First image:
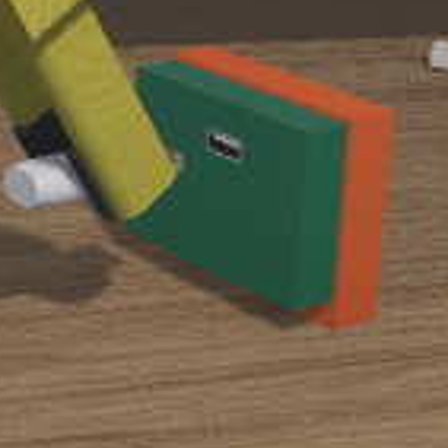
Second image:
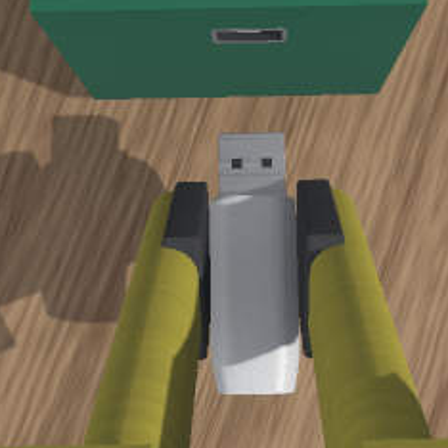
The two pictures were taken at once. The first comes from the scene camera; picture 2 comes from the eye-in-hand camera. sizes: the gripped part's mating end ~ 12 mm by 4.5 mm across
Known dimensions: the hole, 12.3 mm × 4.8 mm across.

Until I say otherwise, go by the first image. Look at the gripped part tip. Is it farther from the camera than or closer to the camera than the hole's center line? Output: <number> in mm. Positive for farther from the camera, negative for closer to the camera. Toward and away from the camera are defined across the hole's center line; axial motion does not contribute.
0.0
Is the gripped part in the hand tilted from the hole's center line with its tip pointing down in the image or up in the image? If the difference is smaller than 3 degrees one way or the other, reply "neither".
neither
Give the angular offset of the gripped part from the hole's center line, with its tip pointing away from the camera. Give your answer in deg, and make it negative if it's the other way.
0.0
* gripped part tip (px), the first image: (168, 157)
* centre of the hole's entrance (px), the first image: (224, 145)
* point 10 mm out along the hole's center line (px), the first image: (195, 151)
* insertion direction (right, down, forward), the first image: [0.75, -0.09, 0.65]
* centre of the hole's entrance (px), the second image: (249, 35)
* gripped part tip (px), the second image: (251, 135)
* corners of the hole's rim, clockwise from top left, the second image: (215, 31), (282, 29), (281, 40), (217, 41)
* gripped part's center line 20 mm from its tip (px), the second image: (253, 243)
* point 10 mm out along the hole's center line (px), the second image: (250, 87)
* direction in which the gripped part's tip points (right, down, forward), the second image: [-0.02, -0.99, 0.11]
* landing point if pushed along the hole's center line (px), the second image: (249, 36)
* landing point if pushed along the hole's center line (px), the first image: (224, 145)
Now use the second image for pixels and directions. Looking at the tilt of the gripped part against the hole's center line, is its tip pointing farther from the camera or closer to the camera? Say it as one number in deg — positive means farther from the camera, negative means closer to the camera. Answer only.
+0.2
